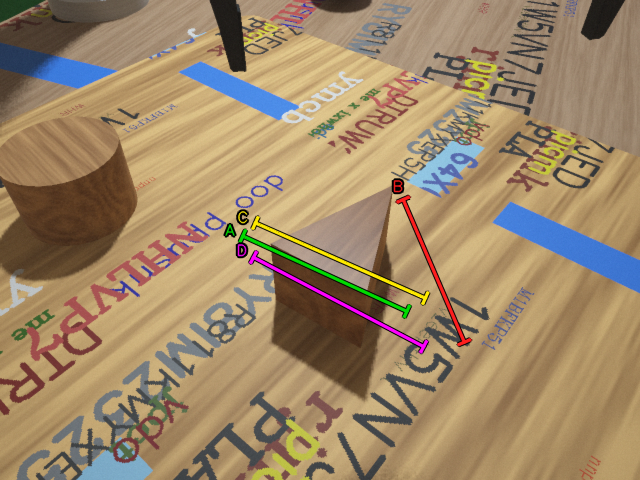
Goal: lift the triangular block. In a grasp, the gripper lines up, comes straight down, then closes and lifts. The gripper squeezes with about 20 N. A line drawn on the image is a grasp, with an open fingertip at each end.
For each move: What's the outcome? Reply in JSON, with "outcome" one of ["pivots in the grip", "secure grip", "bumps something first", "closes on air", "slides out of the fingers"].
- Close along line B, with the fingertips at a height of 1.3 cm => {"outcome": "closes on air"}
